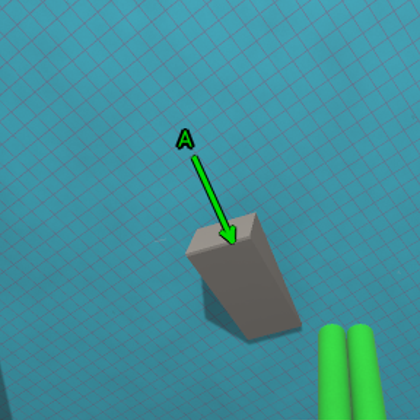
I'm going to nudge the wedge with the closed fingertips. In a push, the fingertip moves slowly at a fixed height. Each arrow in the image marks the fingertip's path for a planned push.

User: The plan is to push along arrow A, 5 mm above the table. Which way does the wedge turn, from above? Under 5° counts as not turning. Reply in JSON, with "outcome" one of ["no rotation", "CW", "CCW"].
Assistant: {"outcome": "no rotation"}
